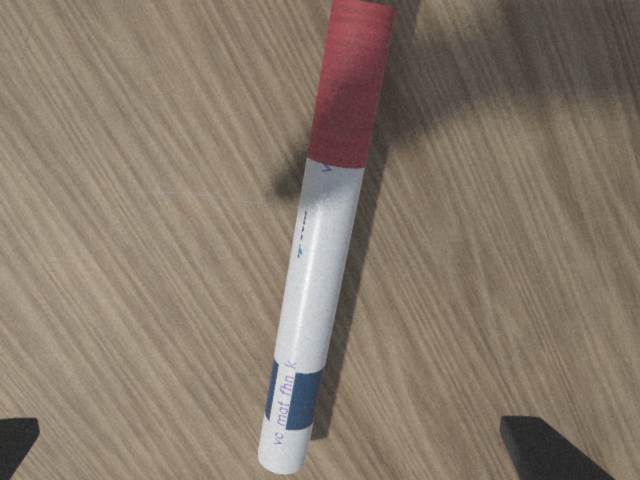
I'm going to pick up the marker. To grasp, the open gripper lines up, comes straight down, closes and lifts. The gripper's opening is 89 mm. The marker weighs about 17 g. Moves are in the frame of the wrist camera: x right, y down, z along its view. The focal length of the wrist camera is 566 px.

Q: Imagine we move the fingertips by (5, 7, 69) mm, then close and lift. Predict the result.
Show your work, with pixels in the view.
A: Open fingertips: (163, 374) and (446, 373)
Their height above the table: 6 mm
Way in: clear.
The fingers overlap it by 10 mm from their tips.
Width at the pads: 15 mm
Once gripped, the pads press on it about 5° from head-on.
Weight: about 17 g
Center of mass: (317, 260), 40 mm horizontally from the middle of where it's gripped
The pads can hold that.
Answer: It's held firmly, and lifts cleanly.

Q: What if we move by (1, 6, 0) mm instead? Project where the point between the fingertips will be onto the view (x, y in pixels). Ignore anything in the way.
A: (274, 457)

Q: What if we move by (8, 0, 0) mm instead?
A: (313, 425)

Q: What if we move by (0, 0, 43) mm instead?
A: (283, 372)

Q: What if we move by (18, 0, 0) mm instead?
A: (361, 425)
